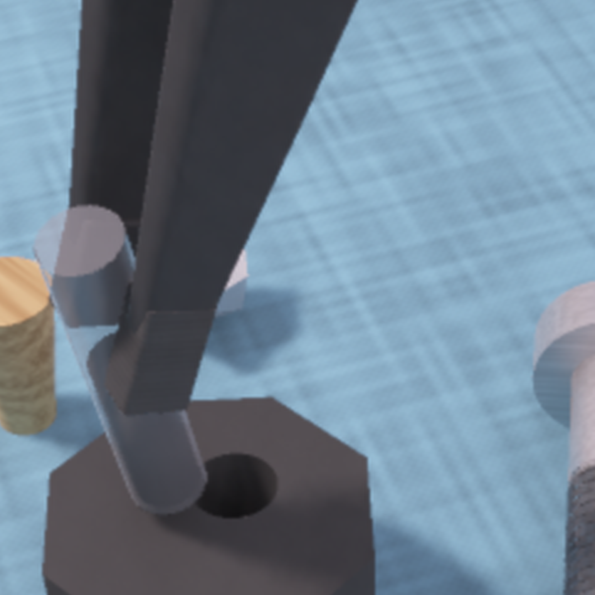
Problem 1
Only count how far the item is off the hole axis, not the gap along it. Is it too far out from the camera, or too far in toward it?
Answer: Too far in toward the camera, 2.3 mm.
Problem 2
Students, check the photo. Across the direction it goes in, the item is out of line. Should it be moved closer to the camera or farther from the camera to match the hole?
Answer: Farther
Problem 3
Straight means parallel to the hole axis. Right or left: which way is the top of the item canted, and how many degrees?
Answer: Left, 7 degrees
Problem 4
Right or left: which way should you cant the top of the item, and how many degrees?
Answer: Right, 7 degrees
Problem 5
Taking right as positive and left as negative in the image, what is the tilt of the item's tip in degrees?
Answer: 7°
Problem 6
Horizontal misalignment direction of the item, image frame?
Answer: left
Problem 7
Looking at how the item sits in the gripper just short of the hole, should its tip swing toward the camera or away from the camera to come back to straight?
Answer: Its tip should swing 7° toward the camera.
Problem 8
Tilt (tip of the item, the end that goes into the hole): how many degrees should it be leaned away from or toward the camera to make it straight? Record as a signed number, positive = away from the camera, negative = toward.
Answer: -7°
